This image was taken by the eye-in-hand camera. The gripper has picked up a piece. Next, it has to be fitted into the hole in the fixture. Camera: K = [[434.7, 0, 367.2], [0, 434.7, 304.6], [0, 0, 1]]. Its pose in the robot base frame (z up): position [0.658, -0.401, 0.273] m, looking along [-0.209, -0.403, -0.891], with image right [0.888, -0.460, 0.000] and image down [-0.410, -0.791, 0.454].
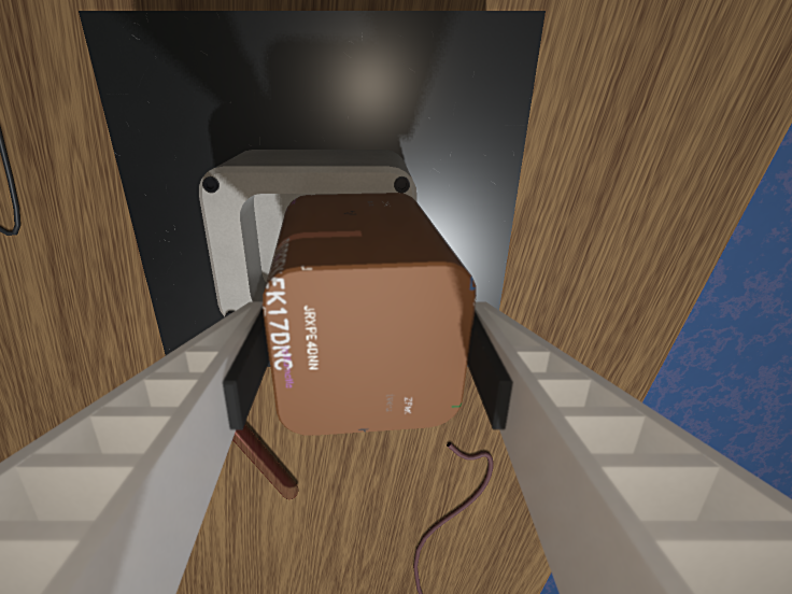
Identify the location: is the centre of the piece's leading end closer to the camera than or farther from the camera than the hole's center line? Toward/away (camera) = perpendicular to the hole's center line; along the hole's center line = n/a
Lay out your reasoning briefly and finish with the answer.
Leading end at [354, 258], hole at [309, 258]
Gap along the axis ≈ 5.6 mm
Pushed straight in, it lands at [354, 252]
Its miss has a component of 15.1 px closer to the camera
Scale that way ≈ 2.61 px/mm
Offset = 15.1 / 2.61 = 5.8 mm
Final answer: closer
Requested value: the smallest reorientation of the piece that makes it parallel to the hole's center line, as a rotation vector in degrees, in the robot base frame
[-3, -4, 0]
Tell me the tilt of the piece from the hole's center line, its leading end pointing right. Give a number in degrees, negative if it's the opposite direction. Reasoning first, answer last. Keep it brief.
Leading end at [354, 258]
50 mm back along its center line: [367, 334]
If it were straight, that would be at [348, 331]
The difference has a component of 19.2 px right
At about 4.06 px/mm, that's 19.2 / 4.06 = 4.7 mm
Its tail end leans asin(4.7 / 50) = 5° that way, so its leading end points left
Final answer: -5
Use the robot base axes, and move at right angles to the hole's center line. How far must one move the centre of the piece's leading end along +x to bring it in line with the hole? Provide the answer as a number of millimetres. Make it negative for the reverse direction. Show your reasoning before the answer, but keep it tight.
Move right ≈ -15.2 mm, along [0.76, -0.65, 0.00]
Move farther from the camera ≈ 5.8 mm, along [-0.65, -0.76, 0.00]
x: -15.2 × 0.76 + 5.8 × -0.65 = -15.3 mm
Final answer: -15.3
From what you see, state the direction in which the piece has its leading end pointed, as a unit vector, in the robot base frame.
[-0.08, 0.06, -1.00]
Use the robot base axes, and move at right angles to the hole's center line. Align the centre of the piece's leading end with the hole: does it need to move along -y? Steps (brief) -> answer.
Move right ≈ -15.2 mm, along [0.76, -0.65, 0.00]
Move farther from the camera ≈ 5.8 mm, along [-0.65, -0.76, 0.00]
y: -15.2 × -0.65 + 5.8 × -0.76 = 5.5 mm
Final answer: no
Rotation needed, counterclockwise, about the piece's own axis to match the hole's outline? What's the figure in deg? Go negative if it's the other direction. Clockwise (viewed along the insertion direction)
0
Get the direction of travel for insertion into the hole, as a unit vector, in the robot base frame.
[0.00, 0.00, -1.00]
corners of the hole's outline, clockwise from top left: [236, 193], [375, 193], [374, 315], [253, 315]
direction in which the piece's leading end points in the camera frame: [-0.09, -0.47, 0.88]
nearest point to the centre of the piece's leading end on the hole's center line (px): [308, 264]
